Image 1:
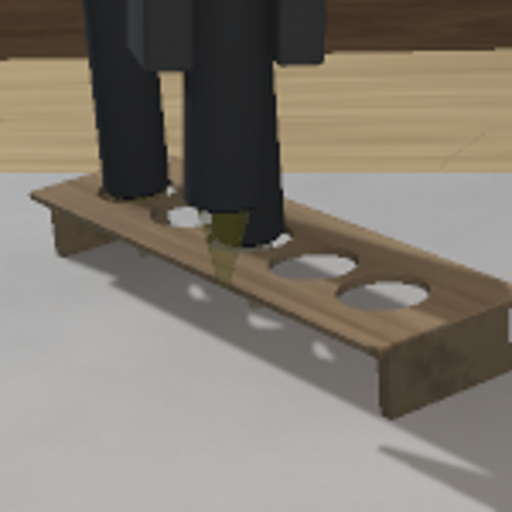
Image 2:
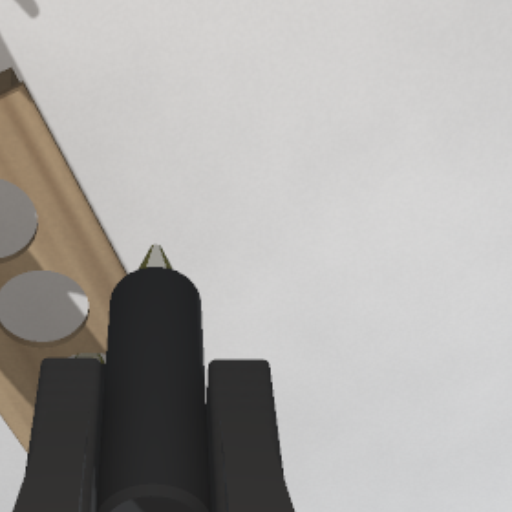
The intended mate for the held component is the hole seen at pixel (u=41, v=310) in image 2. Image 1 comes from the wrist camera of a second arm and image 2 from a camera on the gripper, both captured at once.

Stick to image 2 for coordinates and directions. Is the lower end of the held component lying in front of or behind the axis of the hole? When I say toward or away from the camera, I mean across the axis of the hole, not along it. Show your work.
Image 2: tip at (155,249), hole at (41,310)
Image 1: tip at (223,284), hole at (313,262)
Let g be the gap along the axis, d the offset away from image 2's camera, and s the offset to the right in image 2
s ≈ 20.6 mm
In image 2 it looks -10.4 mm out along the axis: 0.58 g + 0.81 d - 0.08 s = -10.4
In image 1 it looks -2.7 mm out along the axis: 0.93 g + 0.36 d - 0.1 s = -2.7
Solving: g = 4.8 mm, d = -14.3 mm
Answer: in front

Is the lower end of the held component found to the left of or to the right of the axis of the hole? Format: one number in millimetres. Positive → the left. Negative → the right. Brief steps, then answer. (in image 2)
Tip at (155,249), hole at (41,310)
Gap along the axis ≈ 4.7 mm
Pushed straight in, it lands at (153,234)
Its miss has a component of 116.8 px to the right
Scale that way ≈ 5.68 px/mm
Offset = 116.8 / 5.68 = 20.6 mm
Answer: -20.6

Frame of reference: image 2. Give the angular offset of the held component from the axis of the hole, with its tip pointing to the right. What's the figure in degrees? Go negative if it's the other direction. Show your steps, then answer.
Tip at (155,249)
50 mm back along its center line: (154,451)
If it were straight, that would be at (187,451)
The difference has a component of 33.1 px to the left
At about 7.58 px/mm, that's 33.1 / 7.58 = 4.4 mm
Its rear end leans asin(4.4 / 50) = 5° that way, so its tip points to the right
Answer: 5
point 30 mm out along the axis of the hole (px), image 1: (303,110)
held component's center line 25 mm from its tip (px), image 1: (224,150)
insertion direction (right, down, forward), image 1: [0.08, 0.91, 0.41]
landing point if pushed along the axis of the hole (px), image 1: (225,307)
